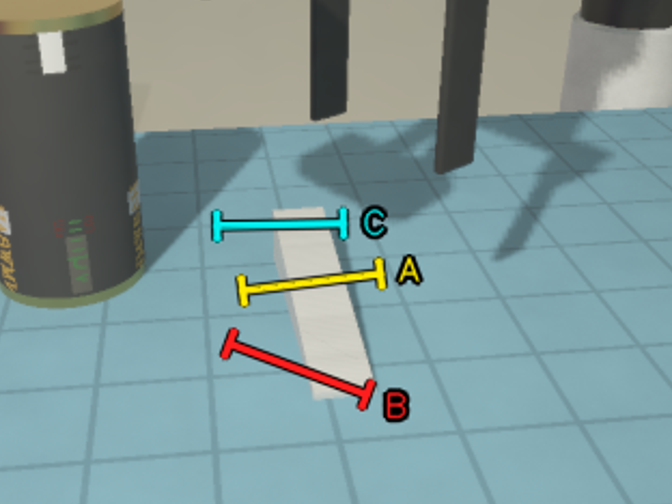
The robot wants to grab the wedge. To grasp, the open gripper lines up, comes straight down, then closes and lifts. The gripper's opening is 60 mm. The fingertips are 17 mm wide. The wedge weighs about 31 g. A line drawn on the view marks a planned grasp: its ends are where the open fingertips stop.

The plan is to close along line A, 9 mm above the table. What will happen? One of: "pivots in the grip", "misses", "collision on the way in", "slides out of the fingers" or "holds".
holds
